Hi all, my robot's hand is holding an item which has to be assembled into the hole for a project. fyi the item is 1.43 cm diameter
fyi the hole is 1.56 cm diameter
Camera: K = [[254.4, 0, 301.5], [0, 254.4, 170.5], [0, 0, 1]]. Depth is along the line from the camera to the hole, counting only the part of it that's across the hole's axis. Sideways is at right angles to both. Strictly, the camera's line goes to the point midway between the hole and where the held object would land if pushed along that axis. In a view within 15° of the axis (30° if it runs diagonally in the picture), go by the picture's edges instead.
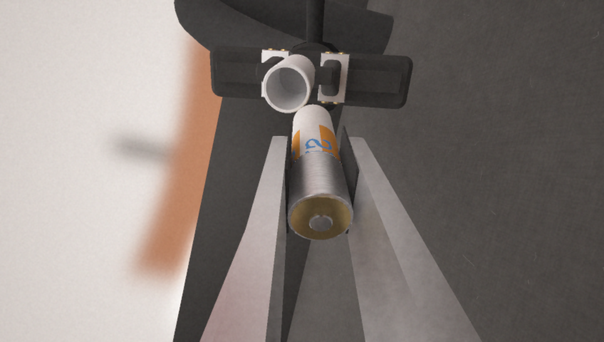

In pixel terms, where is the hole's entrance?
x=286, y=89
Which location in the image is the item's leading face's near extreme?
x=320, y=105
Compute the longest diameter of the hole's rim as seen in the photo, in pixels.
43 px
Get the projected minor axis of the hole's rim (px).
40 px
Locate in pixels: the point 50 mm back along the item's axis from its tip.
x=320, y=219
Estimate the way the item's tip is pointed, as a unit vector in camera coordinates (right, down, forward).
[0.00, -0.57, 0.82]
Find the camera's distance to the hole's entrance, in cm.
10.0 cm
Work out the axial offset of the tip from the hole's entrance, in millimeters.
5 mm
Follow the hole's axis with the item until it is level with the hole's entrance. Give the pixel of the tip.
x=313, y=118
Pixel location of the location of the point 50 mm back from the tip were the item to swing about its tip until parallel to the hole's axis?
x=294, y=202
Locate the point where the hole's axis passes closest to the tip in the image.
x=284, y=92
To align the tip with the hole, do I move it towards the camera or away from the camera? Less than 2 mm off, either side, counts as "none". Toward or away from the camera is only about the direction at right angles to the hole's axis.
Towards
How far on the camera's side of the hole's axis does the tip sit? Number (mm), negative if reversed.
-6
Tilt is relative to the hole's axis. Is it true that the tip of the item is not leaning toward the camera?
No
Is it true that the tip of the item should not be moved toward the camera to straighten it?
Yes
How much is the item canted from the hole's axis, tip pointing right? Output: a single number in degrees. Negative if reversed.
-8
